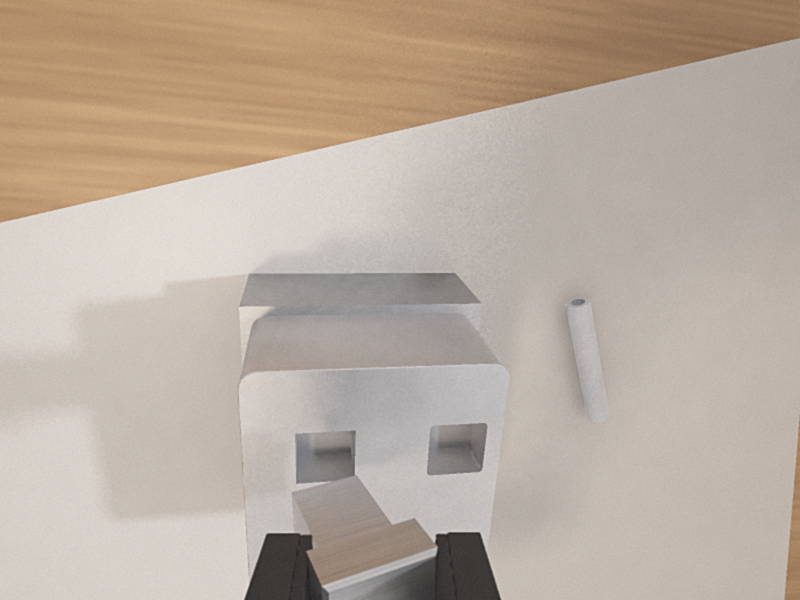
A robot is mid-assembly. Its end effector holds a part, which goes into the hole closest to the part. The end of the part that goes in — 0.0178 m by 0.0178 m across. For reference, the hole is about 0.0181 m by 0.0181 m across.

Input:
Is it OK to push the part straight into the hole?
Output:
Not yet. Tilt the part's back end 16° left and 6° farther from the camera, pivoting on its tip. Shift the part 1 mm right. Then guide it straight in.
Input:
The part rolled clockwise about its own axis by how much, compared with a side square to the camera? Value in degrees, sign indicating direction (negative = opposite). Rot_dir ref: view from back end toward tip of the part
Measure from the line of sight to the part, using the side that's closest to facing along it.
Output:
21
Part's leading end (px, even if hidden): (325, 512)
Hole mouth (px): (325, 457)
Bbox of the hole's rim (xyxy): [295, 430, 355, 483]
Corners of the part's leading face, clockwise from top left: (293, 492), (354, 476), (356, 530), (296, 548)
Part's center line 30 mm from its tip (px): (367, 588)
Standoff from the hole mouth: 24 mm
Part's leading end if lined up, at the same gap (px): (329, 511)
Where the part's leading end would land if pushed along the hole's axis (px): (322, 457)
